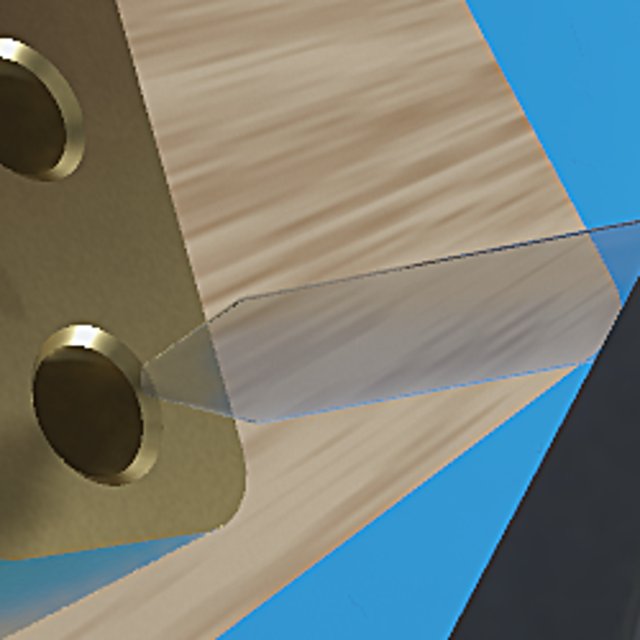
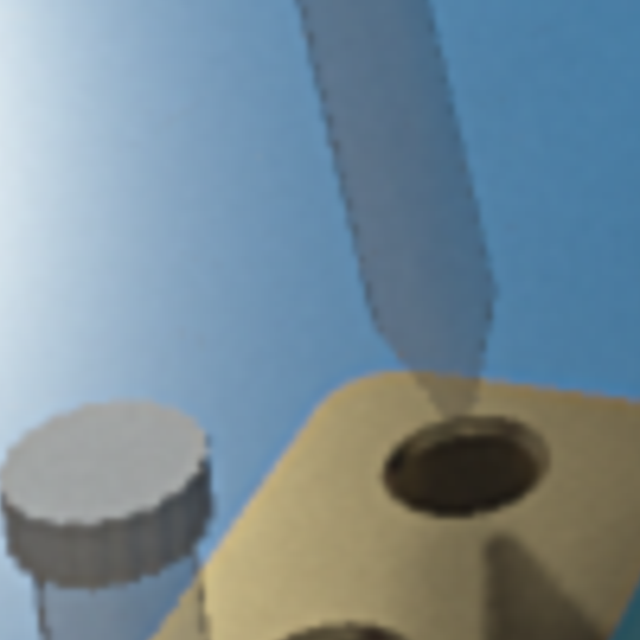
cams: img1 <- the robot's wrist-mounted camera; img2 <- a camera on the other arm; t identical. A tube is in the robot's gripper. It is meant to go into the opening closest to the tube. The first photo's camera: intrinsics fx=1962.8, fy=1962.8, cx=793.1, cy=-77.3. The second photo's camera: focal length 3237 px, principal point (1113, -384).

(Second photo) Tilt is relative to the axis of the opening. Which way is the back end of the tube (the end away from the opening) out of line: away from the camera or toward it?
Away from the camera

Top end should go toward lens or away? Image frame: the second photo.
toward

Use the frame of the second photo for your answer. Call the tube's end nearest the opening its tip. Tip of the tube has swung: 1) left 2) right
2

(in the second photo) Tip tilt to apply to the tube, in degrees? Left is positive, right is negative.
+8°

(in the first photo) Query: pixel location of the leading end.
(148, 380)

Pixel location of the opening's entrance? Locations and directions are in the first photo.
(99, 404)

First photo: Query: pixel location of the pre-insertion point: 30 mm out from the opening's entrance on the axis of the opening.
(356, 261)

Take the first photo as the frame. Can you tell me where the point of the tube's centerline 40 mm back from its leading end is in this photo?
(584, 296)

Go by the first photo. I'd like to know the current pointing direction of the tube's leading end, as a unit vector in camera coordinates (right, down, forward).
[-0.97, 0.21, 0.14]

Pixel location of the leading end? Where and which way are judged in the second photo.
(459, 412)

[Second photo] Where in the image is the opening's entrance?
(466, 465)

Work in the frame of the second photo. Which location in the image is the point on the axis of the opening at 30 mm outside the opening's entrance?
(444, 175)

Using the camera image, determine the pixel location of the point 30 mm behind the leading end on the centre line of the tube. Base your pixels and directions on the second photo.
(383, 86)

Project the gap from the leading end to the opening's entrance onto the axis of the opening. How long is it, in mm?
6 mm

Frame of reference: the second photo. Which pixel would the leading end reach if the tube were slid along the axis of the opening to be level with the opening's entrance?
(463, 464)

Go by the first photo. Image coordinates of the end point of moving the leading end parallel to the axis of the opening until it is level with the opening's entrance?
(102, 405)
